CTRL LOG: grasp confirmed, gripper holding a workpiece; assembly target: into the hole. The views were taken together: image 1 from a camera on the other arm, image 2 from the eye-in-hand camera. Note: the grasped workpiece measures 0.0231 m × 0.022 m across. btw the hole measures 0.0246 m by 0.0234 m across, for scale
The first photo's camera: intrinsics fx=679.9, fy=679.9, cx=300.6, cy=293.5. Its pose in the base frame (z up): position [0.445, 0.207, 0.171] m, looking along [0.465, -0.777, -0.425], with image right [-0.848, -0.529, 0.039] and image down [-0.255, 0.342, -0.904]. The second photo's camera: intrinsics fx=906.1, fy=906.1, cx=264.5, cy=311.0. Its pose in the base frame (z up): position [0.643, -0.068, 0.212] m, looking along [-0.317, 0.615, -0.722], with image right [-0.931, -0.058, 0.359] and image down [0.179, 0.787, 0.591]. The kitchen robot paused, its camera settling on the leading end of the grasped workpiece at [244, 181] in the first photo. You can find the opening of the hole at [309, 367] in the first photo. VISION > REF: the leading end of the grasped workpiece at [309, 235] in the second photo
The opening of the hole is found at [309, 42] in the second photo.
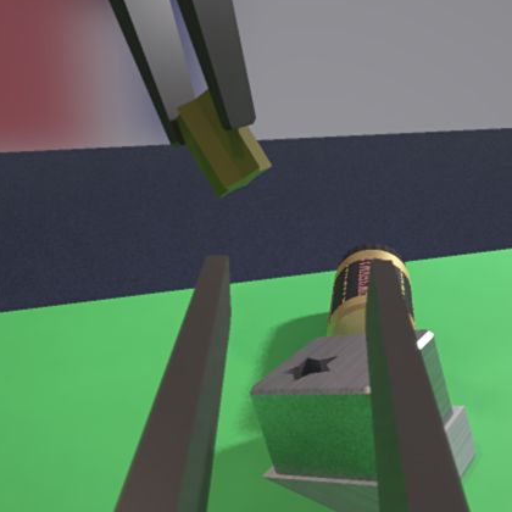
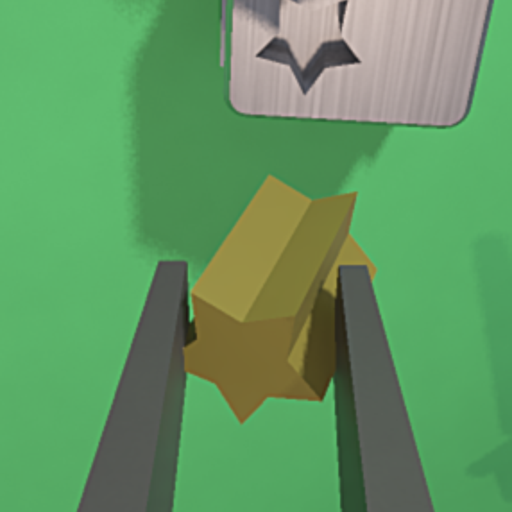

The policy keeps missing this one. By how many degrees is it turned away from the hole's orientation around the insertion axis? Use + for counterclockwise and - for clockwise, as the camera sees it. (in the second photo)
2°
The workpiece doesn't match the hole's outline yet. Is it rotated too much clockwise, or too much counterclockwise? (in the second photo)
It's rotated too much counterclockwise.
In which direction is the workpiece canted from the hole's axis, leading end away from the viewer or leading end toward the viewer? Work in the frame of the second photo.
away
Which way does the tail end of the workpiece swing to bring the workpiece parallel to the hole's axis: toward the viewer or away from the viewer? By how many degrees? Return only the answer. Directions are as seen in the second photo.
away, 2°
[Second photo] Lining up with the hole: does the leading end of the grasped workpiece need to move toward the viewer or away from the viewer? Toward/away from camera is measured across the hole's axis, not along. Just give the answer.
toward
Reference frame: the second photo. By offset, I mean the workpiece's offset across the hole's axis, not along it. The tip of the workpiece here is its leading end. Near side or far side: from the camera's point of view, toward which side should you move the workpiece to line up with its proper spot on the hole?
Near side
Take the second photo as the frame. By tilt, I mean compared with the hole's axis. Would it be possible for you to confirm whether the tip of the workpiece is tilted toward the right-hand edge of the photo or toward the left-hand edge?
It is tilted toward the right-hand edge.
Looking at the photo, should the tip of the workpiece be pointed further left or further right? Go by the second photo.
It should be pointed further left.
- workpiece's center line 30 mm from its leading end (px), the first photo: [201, 109]
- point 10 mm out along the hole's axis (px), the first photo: [302, 344]
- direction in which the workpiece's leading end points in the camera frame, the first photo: [0.52, 0.85, 0.04]
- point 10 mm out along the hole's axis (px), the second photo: [310, 60]
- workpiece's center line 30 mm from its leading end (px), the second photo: [247, 349]
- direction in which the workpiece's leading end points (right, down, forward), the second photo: [0.32, -0.58, 0.75]
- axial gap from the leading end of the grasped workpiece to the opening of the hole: 75.8 mm
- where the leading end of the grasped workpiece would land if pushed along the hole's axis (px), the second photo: [300, 52]
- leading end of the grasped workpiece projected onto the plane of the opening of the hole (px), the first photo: [302, 370]
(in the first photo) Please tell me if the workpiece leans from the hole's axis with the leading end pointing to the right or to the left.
right
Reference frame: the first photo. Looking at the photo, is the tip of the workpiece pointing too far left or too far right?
It's pointing too far right.
